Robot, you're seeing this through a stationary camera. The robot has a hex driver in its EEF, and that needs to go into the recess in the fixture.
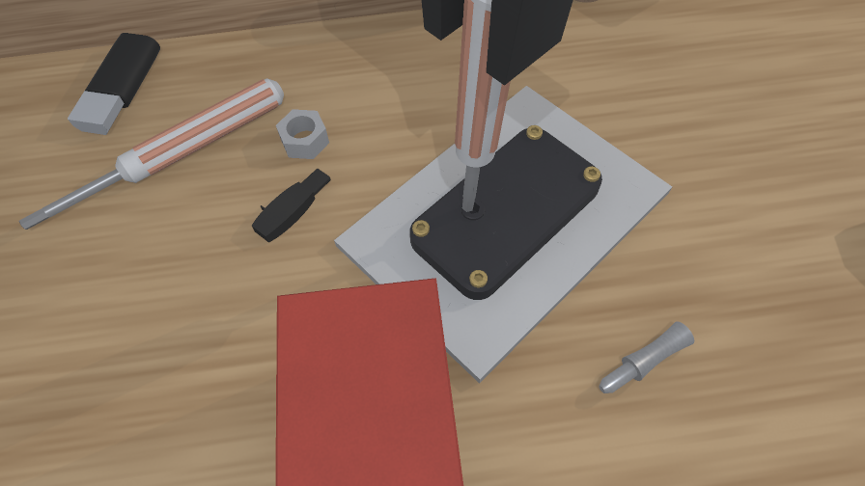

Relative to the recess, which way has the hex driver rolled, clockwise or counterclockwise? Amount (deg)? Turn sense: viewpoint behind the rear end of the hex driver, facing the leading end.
0 deg
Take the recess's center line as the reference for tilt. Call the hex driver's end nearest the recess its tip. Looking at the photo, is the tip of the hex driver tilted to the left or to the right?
To the left.
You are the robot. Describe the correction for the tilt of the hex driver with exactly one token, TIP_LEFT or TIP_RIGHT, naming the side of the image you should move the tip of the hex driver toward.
TIP_RIGHT
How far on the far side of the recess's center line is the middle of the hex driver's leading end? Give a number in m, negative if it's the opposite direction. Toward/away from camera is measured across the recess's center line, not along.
+0.0001
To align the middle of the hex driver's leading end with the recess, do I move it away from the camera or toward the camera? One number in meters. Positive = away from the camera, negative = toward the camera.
-0.0001
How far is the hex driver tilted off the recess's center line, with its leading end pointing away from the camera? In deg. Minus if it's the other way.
+8
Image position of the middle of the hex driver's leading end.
(467, 207)
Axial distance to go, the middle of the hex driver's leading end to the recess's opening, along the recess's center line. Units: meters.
0.0004 m
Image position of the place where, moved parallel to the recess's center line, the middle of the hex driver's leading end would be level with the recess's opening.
(467, 207)
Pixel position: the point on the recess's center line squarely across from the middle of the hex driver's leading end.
(473, 207)
